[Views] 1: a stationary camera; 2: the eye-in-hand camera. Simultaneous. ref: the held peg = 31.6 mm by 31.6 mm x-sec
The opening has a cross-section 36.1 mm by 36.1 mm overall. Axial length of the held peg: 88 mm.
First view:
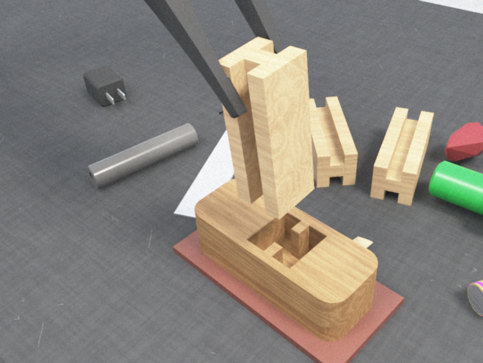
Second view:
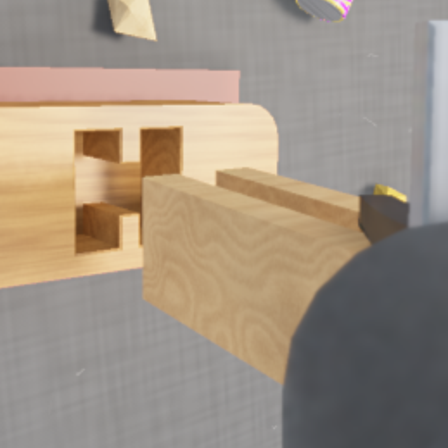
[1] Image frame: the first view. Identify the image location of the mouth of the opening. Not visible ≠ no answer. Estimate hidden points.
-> (286, 237)
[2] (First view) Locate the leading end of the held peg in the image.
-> (276, 193)
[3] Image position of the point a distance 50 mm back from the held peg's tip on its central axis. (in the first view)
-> (267, 122)
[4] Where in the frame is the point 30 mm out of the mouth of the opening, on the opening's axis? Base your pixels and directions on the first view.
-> (286, 202)
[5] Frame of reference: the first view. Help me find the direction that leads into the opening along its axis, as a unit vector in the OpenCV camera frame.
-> [0.06, 0.77, 0.63]
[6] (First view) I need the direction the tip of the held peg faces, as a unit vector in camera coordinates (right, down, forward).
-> [0.13, 0.77, 0.63]
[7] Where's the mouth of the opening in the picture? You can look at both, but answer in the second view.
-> (130, 189)
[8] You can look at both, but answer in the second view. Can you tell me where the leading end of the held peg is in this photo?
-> (196, 231)
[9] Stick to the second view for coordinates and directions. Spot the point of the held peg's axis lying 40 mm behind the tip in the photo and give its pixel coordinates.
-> (290, 270)
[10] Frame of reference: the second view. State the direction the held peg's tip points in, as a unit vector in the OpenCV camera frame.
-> [-0.54, -0.17, 0.82]
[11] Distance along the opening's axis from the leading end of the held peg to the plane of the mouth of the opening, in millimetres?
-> 39.4 mm
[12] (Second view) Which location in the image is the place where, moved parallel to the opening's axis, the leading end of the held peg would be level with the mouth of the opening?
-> (123, 208)
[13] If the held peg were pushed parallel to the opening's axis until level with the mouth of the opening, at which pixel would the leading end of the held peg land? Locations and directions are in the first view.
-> (277, 240)
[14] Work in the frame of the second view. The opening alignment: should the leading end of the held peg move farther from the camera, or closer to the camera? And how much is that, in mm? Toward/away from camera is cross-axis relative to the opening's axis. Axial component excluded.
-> Farther, 0.6 mm
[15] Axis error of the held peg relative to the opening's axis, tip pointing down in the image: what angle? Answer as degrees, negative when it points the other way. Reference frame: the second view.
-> -3
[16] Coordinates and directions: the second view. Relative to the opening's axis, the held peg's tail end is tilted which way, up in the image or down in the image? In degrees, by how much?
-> Down, 3 degrees
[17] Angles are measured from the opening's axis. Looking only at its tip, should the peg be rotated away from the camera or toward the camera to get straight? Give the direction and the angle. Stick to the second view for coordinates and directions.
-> Toward the camera, 2°
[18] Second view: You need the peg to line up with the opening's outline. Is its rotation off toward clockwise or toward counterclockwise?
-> It's off toward counterclockwise.
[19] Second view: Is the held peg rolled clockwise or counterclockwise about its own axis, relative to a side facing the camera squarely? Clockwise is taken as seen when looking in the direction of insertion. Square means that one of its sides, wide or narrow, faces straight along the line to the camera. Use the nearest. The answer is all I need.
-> Counterclockwise
